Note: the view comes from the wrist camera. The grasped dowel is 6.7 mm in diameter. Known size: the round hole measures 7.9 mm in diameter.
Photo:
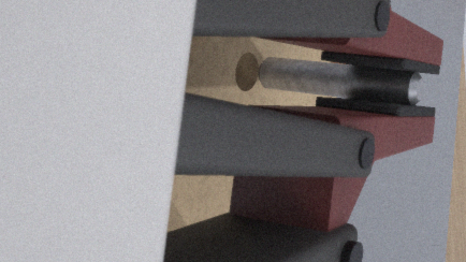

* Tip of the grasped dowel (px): [264, 72]
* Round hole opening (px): [247, 71]
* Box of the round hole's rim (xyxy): [235, 52, 258, 91]
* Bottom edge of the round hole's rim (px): [244, 91]
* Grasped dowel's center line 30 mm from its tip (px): [397, 86]
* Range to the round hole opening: 14.7 cm
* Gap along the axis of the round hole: 1.4 mm
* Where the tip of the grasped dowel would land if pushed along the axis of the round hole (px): [258, 71]

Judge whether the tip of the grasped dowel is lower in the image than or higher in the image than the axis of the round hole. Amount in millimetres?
Higher, 0.3 mm

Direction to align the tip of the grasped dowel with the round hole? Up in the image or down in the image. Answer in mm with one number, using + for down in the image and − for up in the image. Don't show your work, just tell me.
0.3

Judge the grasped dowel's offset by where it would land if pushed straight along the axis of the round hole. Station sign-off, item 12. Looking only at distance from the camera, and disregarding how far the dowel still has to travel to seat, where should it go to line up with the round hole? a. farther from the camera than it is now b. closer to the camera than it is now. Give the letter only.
b

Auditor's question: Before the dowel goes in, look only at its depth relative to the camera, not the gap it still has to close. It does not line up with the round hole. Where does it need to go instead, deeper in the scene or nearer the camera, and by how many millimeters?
Nearer the camera, 3.9 mm
